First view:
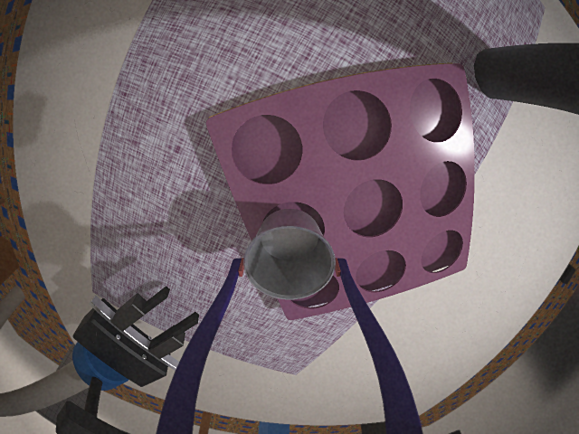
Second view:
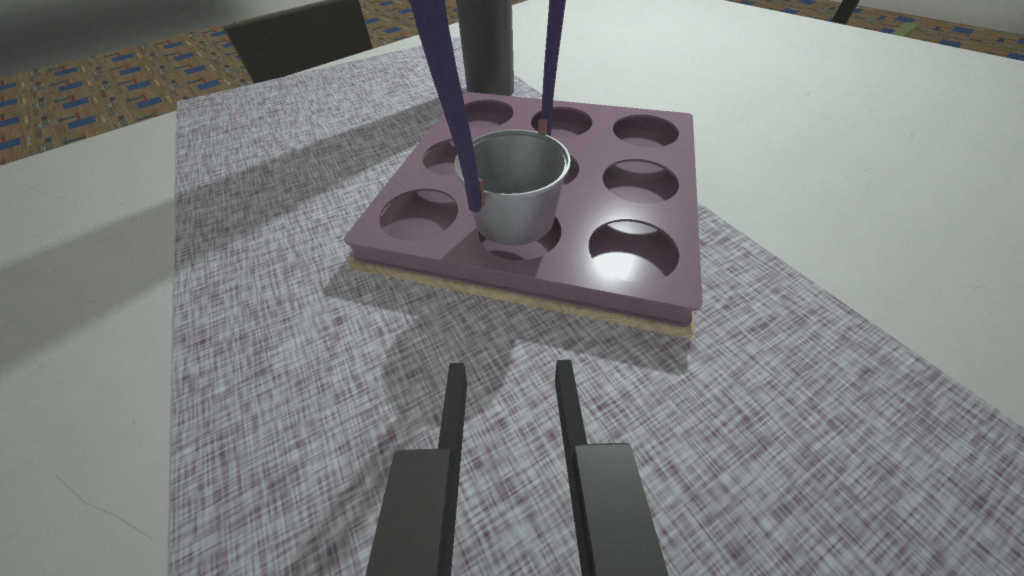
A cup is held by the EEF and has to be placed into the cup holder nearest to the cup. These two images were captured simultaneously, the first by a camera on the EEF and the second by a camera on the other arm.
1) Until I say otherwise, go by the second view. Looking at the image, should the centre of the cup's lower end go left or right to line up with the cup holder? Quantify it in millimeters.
3.1 mm right

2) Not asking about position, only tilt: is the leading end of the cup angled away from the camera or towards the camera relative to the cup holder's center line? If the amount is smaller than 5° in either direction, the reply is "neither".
neither

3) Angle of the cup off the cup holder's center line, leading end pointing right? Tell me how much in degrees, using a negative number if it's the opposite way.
0

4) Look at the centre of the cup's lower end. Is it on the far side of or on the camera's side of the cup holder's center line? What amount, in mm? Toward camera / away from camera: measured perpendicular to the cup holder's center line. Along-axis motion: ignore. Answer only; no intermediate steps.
1.6 mm to the camera's side

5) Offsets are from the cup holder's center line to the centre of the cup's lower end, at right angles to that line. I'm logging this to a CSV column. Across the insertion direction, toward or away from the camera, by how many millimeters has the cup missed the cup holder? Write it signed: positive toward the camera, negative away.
1.6
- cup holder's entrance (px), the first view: [293, 231]
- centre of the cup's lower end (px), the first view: [289, 236]
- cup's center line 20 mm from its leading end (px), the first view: [289, 250]
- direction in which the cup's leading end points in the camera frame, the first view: [0.00, -0.43, 0.90]
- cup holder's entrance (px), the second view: [519, 229]
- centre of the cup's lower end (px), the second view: [514, 217]
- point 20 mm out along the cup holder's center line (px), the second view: [519, 203]
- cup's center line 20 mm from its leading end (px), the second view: [513, 189]
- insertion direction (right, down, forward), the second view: [0.03, 0.62, 0.78]
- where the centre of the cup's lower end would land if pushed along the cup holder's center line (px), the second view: [514, 231]
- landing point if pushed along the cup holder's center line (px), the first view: [289, 229]

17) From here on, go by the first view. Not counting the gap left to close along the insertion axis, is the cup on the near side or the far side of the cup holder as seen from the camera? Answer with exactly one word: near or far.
near

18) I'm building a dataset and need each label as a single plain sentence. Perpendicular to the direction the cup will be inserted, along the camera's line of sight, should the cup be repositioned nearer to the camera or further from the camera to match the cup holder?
It should be repositioned further from the camera.
